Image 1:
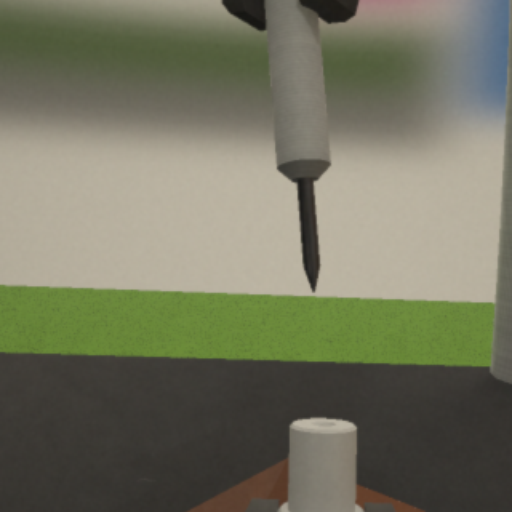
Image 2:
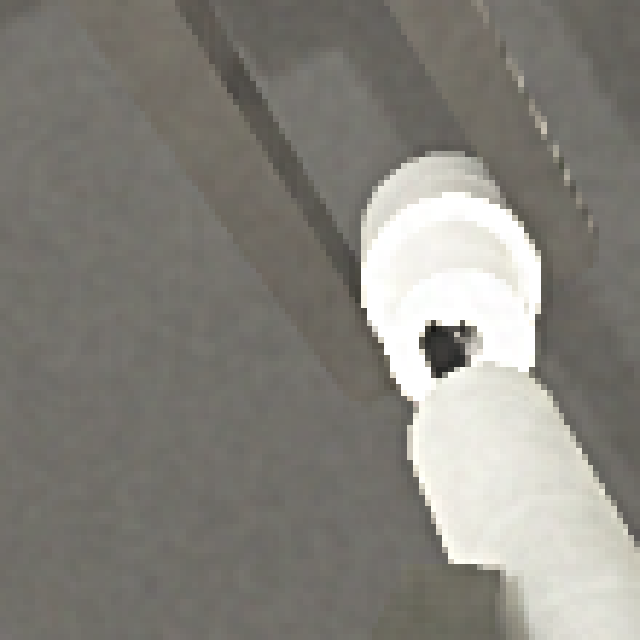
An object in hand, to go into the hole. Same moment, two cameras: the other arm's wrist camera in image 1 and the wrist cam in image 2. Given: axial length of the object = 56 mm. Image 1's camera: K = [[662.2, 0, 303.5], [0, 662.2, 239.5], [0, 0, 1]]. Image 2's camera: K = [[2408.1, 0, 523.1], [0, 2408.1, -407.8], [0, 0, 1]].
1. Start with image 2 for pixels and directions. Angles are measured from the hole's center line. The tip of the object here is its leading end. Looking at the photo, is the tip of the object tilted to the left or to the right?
To the left.
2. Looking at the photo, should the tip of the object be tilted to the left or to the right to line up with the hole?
To the right.
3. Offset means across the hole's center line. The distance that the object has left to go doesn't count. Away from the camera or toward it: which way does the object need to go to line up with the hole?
away
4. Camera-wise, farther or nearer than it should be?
Nearer
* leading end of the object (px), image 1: (313, 292)
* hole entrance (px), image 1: (323, 423)
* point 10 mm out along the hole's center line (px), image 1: (324, 353)
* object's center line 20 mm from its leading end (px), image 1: (302, 149)
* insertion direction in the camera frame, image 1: [-0.03, 1.00, -0.09]
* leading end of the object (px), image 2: (429, 322)
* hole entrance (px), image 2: (461, 345)
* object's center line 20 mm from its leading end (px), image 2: (494, 456)
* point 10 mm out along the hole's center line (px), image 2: (470, 401)
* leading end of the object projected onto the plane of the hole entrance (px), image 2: (418, 225)
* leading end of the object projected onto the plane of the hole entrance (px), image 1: (310, 434)
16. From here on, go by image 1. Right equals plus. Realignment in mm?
1.8 mm
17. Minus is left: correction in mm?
1.8 mm
